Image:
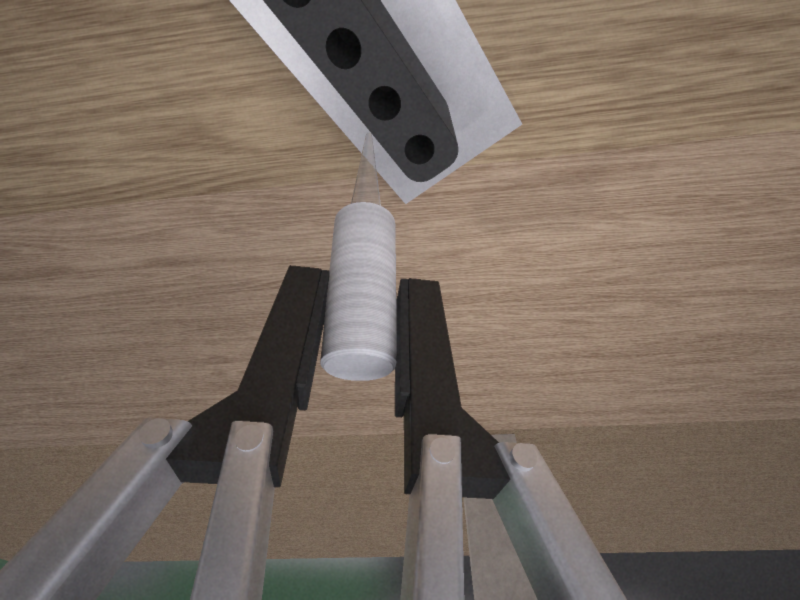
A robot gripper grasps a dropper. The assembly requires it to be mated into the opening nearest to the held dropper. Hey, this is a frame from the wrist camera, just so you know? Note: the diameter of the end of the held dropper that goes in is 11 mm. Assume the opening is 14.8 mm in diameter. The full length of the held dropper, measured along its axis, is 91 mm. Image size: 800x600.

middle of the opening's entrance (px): (384, 103)
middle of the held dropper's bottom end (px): (368, 135)
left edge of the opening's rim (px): (368, 100)
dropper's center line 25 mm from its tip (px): (366, 181)
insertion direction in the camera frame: [0.00, -0.70, 0.72]
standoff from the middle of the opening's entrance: 43 mm
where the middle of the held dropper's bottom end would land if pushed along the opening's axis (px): (374, 96)
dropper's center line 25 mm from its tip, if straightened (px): (364, 166)

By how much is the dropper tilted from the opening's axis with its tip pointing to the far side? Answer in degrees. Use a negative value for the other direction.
-13

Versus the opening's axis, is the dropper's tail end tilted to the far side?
yes

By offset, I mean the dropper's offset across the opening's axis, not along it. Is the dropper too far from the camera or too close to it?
Too close to the camera, by 2 mm.

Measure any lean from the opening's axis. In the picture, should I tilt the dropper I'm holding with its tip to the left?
No

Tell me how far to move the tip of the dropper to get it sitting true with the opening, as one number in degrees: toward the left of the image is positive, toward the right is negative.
-3°

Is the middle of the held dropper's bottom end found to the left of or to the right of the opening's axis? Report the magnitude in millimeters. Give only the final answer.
left, 5 mm
